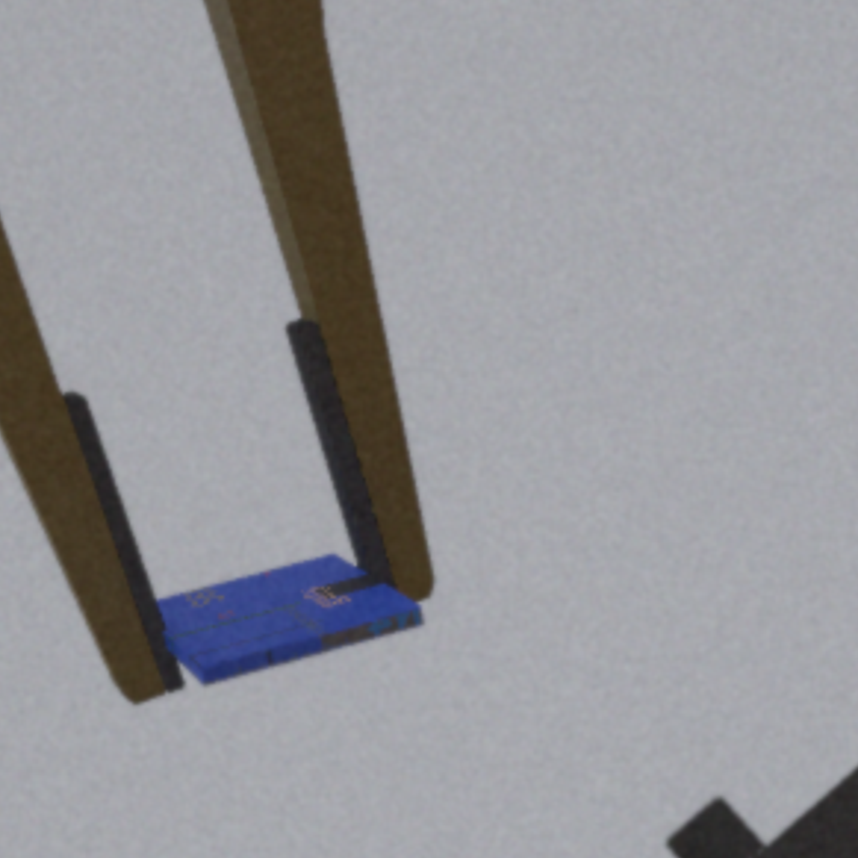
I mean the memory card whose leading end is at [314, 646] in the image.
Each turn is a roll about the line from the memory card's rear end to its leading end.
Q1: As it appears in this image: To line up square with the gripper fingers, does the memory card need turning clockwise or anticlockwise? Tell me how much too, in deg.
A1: 5 deg anticlockwise
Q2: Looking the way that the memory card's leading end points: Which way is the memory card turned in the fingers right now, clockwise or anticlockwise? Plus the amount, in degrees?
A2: 5 deg anticlockwise
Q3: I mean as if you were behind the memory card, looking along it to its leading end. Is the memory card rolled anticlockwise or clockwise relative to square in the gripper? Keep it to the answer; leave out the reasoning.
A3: anticlockwise
